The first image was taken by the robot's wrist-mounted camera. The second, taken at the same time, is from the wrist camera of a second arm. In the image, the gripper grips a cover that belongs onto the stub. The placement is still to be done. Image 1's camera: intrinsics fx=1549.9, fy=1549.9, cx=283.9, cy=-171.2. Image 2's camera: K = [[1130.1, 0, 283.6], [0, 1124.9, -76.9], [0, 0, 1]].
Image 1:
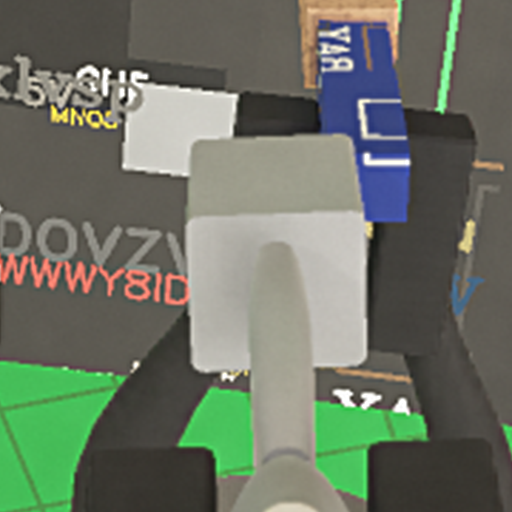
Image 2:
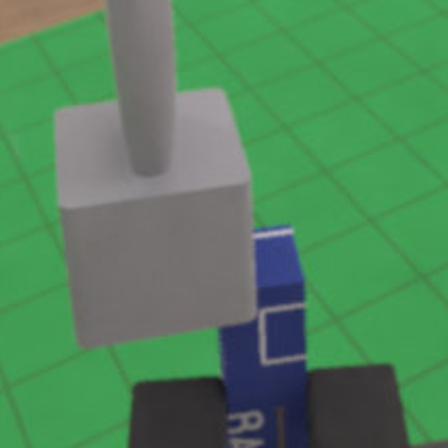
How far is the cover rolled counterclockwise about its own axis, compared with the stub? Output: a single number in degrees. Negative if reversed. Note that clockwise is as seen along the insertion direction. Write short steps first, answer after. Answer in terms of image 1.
Across its leading end, its midline runs from [193, 211] to [353, 204]
Matched to the stub, that would run from [193, 208] to [353, 207]
So it's rolled about 2° counterclockwise
So: 2
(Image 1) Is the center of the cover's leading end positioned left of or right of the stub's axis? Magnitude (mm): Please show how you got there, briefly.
Leading end at [273, 207], stub at [368, 187]
Gap along the axis ≈ 0.9 mm
Pushed straight on, it lands at [273, 203]
Its miss has a component of 95.7 px left
Scale that way ≈ 9.21 px/mm
Offset = 95.7 / 9.21 = 10.4 mm
So: Left, 10.4 mm
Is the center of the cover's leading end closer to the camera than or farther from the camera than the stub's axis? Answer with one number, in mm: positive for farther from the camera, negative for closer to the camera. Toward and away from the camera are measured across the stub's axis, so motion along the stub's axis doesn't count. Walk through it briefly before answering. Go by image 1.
Image 1: leading end at [273, 207], stub at [368, 187]
Image 2: leading end at [159, 278], stub at [256, 257]
Let g be the gap along the axis, d the offset away from image 1's camera, and s the offset to the right in image 1
s ≈ -10.4 mm
In image 1 it looks 1.0 mm out along the axis: 0.56 g + 0.83 d + 0.04 s = 1.0
In image 2 it looks -1.5 mm out along the axis: 0.73 g - 0.67 d + 0.14 s = -1.5
Solving: g = 0.9 mm, d = 1.1 mm
So: 1.1
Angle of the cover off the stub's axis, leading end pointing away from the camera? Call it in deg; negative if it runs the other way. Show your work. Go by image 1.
If it were straight, the cover would be seen about 35° from end-on
It's seen about 30° from end-on
Its rear end leans 35 - 30 = 5° closer to the camera, so its leading end points farther from the camera
So: 5
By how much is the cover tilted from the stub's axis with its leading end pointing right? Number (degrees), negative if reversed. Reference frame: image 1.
-1
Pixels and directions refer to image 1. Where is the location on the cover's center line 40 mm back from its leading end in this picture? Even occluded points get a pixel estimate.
[285, 454]
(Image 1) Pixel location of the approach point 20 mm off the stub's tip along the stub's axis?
[382, 306]
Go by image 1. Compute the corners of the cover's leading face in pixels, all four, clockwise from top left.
[189, 138], [352, 132], [354, 275], [196, 281]
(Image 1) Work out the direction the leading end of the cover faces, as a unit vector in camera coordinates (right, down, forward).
[-0.03, -0.28, 0.96]
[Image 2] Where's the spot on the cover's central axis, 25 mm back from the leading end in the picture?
[140, 62]
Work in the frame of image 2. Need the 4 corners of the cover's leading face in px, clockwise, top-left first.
[69, 238], [229, 214], [259, 322], [76, 353]
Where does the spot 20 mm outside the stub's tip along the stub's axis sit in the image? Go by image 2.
[249, 101]
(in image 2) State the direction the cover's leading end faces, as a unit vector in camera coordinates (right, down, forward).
[0.03, 0.93, 0.38]
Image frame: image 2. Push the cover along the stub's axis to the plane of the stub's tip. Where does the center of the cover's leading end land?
[160, 285]
